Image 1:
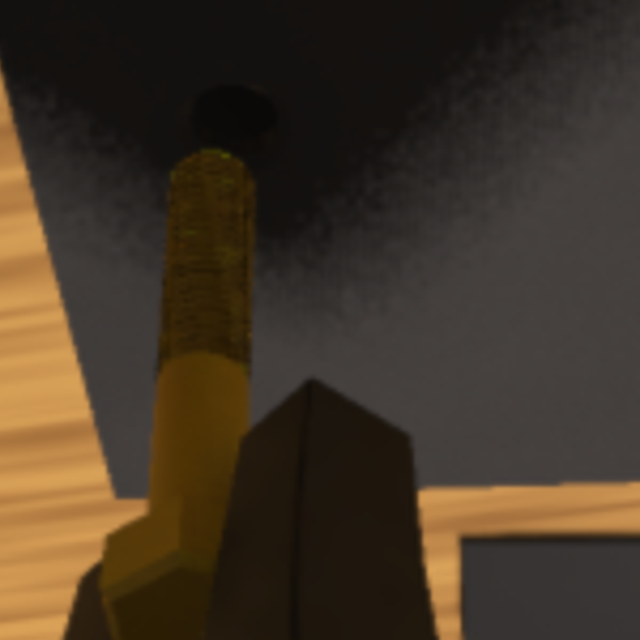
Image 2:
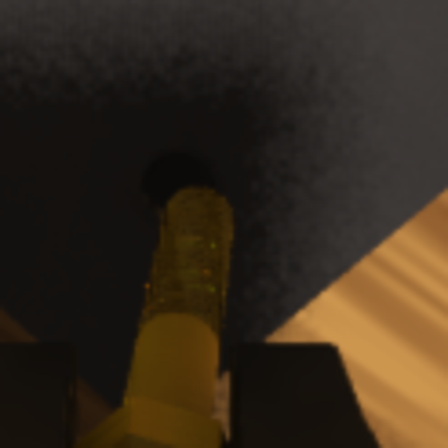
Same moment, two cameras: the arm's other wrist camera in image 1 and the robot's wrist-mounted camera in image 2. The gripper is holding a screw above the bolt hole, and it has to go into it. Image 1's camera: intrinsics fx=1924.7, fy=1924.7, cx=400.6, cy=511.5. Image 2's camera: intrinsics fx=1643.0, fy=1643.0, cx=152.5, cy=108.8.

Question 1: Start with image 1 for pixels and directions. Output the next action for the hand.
Tilt the screw's back end 2.8° left and 4.6° away from the camera, pivoting on its tip. Move the screw 1.0 mm right and 1.3 mm towards the camera. Then push it straight in.
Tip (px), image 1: [212, 184]
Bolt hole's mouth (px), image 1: [233, 128]
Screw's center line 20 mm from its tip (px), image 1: [203, 369]
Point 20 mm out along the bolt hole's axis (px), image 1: [210, 321]
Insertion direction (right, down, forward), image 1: [0.02, -0.75, 0.66]
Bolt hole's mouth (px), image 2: [178, 191]
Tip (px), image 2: [198, 218]
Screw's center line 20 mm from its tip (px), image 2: [179, 337]
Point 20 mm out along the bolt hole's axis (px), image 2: [182, 302]
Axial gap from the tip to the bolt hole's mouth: 4.9 mm
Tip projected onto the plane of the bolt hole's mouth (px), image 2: [197, 194]
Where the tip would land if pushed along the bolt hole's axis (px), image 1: [217, 140]
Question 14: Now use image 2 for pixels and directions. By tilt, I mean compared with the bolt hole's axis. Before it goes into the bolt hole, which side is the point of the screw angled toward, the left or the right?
It's angled toward the right.
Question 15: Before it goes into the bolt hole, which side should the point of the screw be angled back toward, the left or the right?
It should be angled back toward the left.
